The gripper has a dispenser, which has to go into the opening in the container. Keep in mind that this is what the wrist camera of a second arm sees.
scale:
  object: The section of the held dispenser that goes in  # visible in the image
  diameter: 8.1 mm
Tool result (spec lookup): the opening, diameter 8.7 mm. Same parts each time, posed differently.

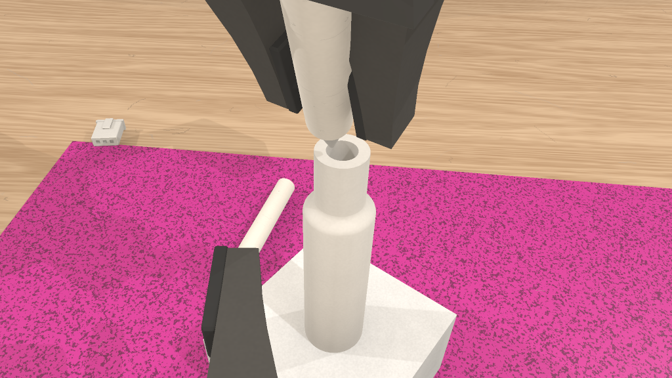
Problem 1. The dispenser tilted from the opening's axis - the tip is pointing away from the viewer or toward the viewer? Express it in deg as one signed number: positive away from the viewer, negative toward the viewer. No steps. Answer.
33

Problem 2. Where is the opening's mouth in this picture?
x=342, y=150

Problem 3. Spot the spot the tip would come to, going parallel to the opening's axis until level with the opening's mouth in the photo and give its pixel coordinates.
x=331, y=160

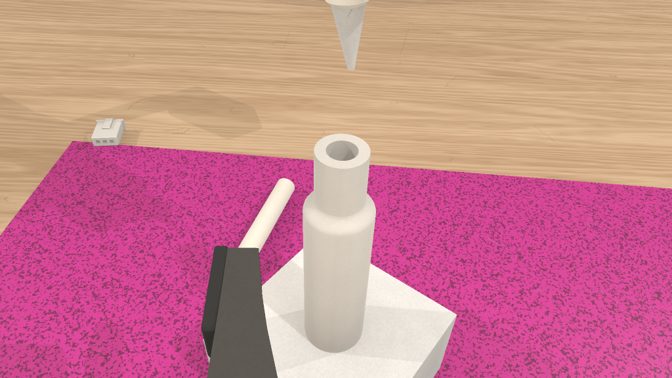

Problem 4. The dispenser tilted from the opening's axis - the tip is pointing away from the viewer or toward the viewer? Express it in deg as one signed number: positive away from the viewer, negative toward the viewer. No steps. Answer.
-4

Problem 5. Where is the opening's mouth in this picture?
x=342, y=150

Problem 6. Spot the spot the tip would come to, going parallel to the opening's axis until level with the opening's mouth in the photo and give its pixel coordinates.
x=347, y=139

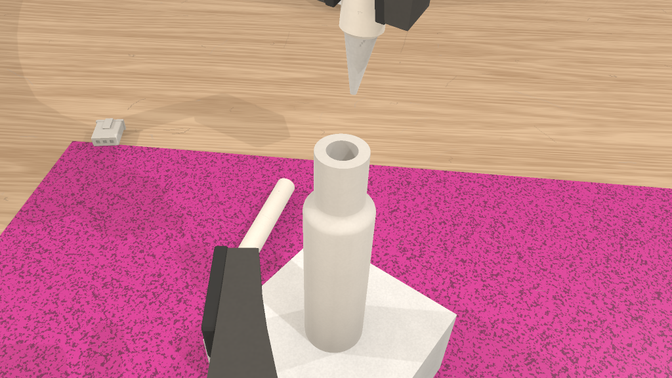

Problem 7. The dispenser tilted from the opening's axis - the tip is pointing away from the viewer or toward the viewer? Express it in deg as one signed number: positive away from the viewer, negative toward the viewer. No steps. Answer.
-2

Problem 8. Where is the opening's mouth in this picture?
x=342, y=150

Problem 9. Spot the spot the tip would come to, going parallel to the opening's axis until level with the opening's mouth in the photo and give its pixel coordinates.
x=350, y=141

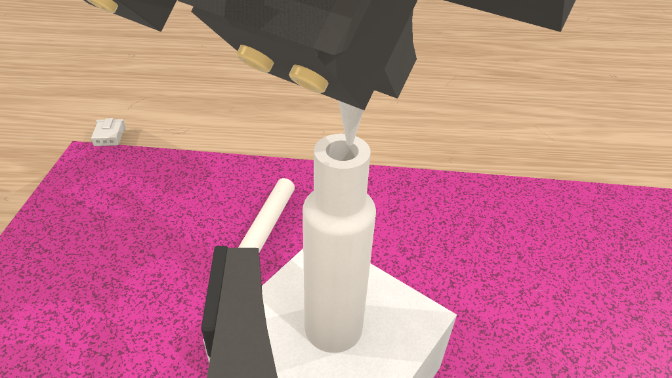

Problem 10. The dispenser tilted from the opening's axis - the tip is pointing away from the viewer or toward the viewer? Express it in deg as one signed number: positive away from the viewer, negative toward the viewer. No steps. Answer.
0

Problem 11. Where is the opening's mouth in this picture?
x=342, y=150

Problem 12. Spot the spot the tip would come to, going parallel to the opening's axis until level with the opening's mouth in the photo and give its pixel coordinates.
x=348, y=159

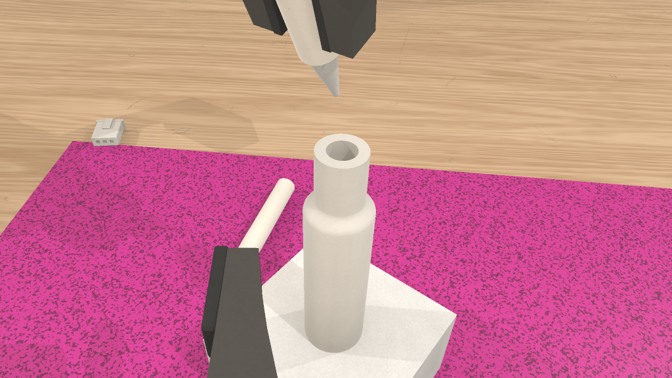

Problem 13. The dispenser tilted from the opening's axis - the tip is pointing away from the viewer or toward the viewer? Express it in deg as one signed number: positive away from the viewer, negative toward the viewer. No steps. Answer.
20

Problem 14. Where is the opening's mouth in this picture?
x=342, y=150

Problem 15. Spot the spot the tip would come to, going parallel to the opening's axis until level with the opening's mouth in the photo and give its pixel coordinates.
x=334, y=132

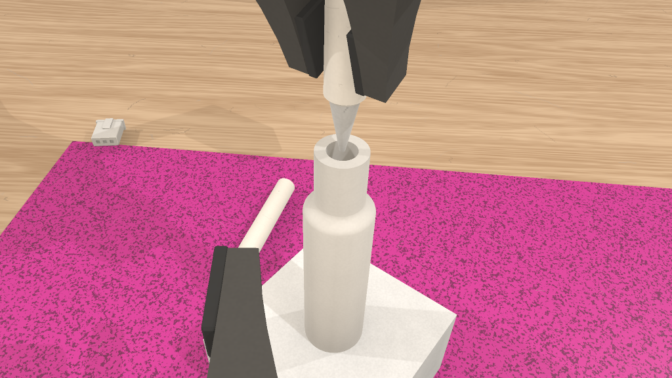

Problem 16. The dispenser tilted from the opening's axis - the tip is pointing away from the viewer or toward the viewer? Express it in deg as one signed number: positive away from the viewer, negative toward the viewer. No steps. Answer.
0

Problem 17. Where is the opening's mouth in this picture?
x=342, y=150

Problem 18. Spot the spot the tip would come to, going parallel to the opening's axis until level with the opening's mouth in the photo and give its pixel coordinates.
x=342, y=150
